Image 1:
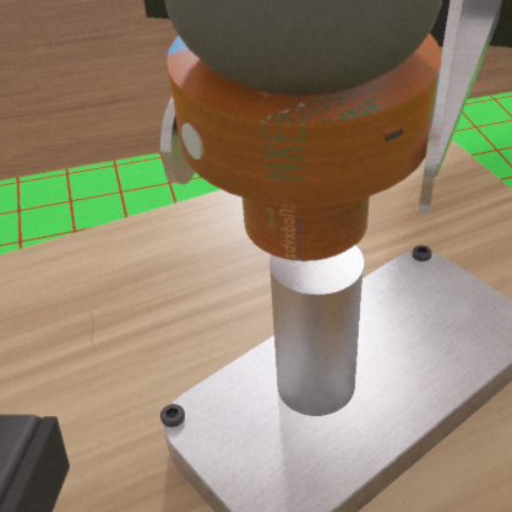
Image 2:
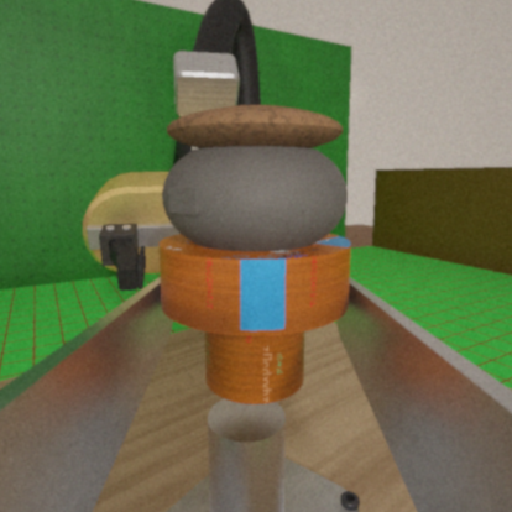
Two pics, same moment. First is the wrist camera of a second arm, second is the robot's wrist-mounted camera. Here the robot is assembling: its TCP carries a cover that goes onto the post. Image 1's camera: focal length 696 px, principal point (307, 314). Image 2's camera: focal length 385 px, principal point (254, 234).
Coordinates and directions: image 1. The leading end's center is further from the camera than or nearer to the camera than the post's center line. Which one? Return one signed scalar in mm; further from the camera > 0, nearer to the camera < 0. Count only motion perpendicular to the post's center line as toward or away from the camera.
0
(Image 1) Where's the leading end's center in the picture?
(306, 221)
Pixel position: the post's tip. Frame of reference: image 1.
(316, 261)
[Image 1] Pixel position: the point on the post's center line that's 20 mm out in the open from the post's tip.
(316, 192)
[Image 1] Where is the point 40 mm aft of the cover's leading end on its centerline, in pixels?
(304, 50)
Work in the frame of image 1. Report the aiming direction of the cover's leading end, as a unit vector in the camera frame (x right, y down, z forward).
[0.01, 0.70, 0.72]
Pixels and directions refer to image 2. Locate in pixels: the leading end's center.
(254, 376)
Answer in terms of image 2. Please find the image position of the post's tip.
(246, 415)
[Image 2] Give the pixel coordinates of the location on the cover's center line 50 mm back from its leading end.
(254, 202)
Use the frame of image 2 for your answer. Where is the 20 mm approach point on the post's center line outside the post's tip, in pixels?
(246, 350)
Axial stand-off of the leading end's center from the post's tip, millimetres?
12 mm
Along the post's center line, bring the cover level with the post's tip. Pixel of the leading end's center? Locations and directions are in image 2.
(254, 415)
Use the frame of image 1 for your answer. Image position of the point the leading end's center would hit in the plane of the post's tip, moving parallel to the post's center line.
(306, 261)
